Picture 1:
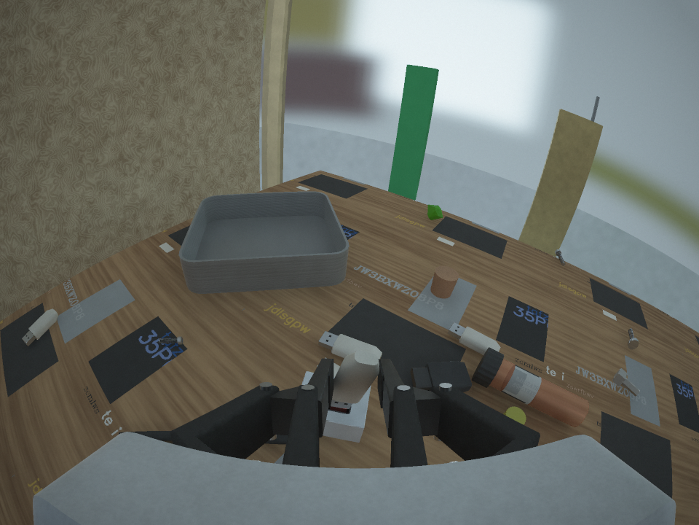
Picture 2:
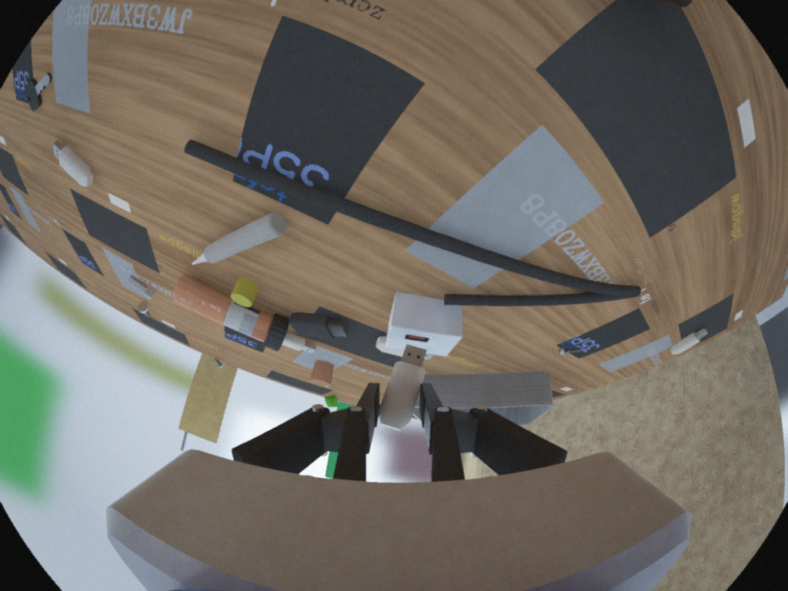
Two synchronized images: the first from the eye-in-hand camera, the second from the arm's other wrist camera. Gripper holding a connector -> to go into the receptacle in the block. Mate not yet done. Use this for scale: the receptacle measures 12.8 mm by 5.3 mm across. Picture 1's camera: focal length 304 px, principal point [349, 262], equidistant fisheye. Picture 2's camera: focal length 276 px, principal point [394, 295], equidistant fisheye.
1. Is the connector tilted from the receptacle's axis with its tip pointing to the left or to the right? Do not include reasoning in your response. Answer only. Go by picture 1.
left
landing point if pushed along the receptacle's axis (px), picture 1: [337, 409]
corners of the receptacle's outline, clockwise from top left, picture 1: [328, 401], [350, 405], [348, 413], [326, 408]

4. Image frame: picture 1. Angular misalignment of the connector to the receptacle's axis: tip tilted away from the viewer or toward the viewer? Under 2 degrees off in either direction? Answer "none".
none
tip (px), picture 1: [338, 404]
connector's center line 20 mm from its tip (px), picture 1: [349, 387]

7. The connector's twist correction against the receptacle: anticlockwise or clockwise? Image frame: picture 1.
The twist correction is clockwise.

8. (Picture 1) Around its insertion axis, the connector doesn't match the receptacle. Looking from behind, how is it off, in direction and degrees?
Counter-clockwise by 9°
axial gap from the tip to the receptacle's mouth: 7 mm
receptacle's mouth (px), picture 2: [416, 338]
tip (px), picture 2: [416, 348]
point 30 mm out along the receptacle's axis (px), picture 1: [342, 379]
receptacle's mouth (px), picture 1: [338, 407]
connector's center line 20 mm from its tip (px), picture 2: [406, 380]
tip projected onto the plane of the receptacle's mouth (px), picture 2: [417, 337]
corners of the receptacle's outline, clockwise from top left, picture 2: [406, 334], [428, 338], [426, 341], [405, 338]
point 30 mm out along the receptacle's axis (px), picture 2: [411, 388]

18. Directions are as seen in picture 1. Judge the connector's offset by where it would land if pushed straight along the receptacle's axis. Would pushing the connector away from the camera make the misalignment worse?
No

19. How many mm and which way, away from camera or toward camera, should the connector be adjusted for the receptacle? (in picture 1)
2 mm away from the camera.

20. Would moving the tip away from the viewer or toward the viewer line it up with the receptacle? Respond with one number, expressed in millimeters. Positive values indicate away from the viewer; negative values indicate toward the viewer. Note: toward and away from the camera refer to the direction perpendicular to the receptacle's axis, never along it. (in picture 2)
2
